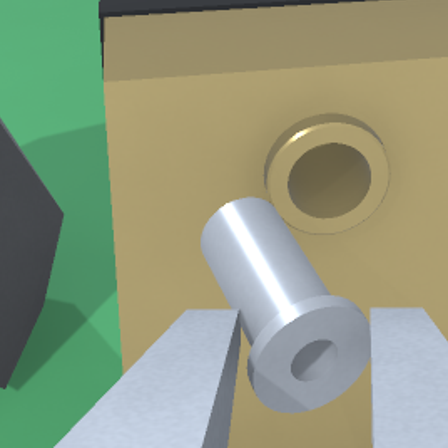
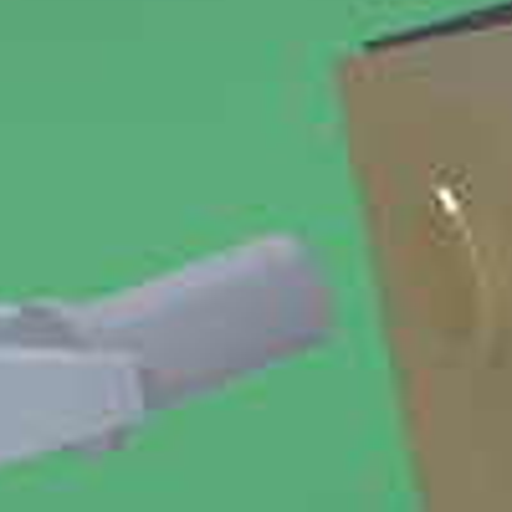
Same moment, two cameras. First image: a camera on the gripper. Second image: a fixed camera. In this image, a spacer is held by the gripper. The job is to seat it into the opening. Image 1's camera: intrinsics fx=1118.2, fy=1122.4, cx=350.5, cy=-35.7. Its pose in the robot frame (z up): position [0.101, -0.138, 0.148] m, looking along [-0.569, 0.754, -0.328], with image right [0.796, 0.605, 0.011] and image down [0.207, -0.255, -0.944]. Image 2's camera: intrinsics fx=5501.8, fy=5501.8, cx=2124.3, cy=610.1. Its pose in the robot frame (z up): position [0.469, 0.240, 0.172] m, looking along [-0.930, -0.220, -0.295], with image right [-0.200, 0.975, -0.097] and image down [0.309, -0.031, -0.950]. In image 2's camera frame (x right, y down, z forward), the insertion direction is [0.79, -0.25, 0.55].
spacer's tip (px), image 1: (240, 233)
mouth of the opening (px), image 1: (329, 181)
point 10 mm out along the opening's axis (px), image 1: (342, 218)
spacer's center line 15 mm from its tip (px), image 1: (282, 304)
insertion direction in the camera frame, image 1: [-0.20, -0.32, 0.93]
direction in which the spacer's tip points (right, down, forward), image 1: [-0.42, -0.39, 0.82]
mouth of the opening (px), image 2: (445, 276)
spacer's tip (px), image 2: (294, 289)
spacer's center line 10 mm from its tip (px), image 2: (204, 325)
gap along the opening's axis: 9.8 mm
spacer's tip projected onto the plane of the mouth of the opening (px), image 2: (394, 266)
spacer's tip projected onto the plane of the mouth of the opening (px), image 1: (233, 195)
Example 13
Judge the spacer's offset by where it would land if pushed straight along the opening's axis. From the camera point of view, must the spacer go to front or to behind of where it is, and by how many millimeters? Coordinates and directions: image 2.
To front, 13.9 mm
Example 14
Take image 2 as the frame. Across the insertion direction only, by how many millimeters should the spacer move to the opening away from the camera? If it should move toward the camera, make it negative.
-13.9 mm
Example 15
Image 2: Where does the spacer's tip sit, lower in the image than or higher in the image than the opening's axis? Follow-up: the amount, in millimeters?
2.0 mm higher
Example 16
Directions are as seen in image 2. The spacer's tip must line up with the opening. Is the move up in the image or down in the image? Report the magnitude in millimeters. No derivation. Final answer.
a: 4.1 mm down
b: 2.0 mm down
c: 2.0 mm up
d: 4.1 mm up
b
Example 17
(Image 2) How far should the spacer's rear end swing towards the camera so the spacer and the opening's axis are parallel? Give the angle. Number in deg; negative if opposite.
-12
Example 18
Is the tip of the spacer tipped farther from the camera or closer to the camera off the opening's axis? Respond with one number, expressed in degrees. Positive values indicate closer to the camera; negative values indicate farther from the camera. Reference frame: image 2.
-12
